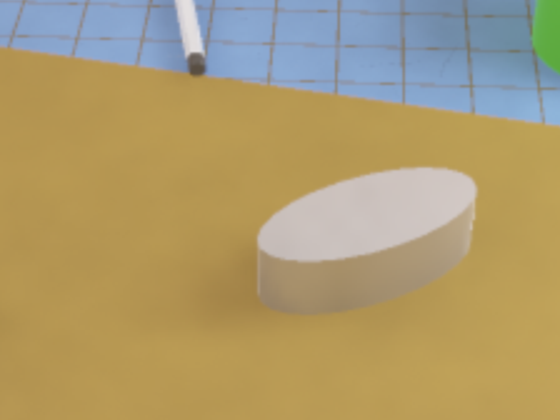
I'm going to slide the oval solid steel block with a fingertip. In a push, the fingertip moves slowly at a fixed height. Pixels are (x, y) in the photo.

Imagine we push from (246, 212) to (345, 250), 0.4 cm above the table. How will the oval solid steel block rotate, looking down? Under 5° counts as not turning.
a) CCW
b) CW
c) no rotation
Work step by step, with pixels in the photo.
In the photo, it goes mostly right.
The center of mass is at (367, 239). Projected to the push's height, it's at (366, 258).
The push's line passes through the center of mass.
Pushing right, through the center of mass, slides it with almost no turn.
Answer: c
